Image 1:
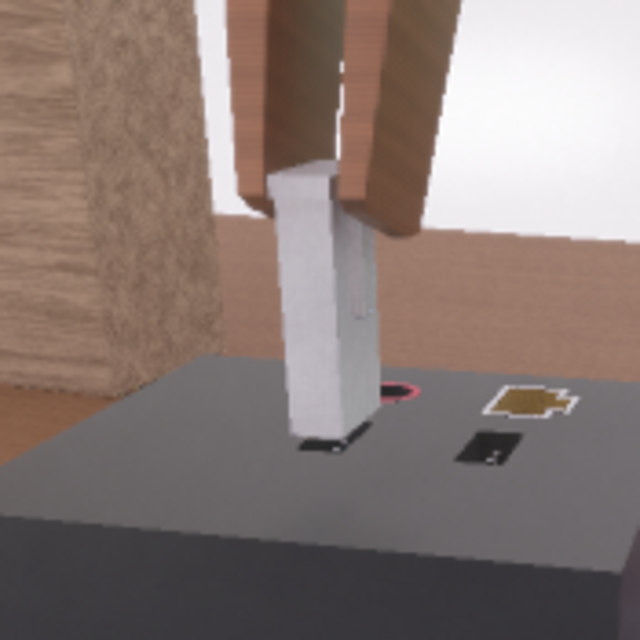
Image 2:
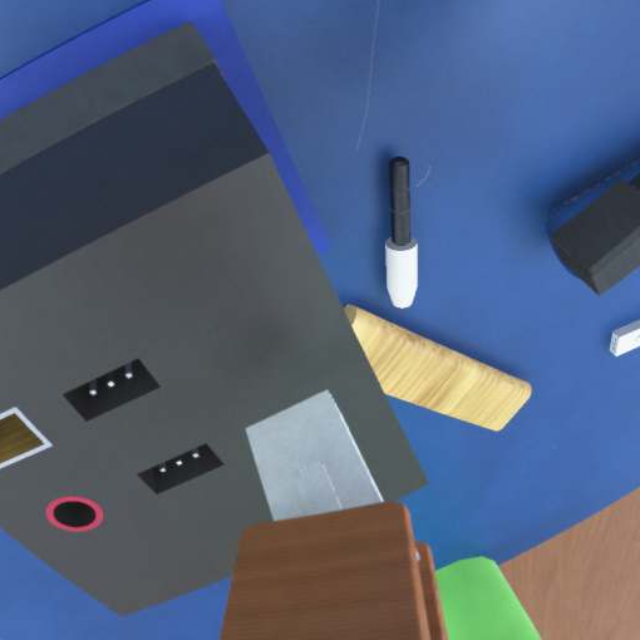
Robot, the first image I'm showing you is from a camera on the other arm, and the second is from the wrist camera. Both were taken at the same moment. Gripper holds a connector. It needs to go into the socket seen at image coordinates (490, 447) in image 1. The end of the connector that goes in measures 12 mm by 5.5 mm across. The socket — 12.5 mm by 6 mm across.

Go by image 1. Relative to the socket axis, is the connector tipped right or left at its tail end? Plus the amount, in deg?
0°

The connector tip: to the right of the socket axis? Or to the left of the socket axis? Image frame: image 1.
left

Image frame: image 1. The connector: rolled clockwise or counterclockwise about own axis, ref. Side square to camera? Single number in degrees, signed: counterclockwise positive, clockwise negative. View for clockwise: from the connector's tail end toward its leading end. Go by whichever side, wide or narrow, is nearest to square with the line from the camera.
-21

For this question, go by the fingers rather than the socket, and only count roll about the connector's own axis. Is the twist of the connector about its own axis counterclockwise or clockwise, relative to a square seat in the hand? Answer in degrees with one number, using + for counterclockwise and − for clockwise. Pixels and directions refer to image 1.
0

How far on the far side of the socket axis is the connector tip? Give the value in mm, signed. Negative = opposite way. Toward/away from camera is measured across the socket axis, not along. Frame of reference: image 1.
-16.7

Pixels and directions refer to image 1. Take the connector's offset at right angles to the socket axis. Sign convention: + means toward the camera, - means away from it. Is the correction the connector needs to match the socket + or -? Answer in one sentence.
The correction is -.
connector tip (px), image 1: (337, 422)
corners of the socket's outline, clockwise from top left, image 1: (478, 430), (525, 434), (502, 465), (452, 461)
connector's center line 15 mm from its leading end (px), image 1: (330, 278)
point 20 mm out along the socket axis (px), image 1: (489, 279)
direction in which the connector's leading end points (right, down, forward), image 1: [-0.01, 0.91, 0.42]
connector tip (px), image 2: (293, 420)
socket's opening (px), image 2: (111, 391)
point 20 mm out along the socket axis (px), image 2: (118, 503)
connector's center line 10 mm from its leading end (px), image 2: (314, 474)
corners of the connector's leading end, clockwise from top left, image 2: (244, 426), (326, 387), (340, 412), (261, 450)
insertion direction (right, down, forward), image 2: [-0.31, -0.39, 0.87]
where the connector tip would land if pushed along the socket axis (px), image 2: (278, 380)
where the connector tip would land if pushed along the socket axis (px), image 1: (341, 498)
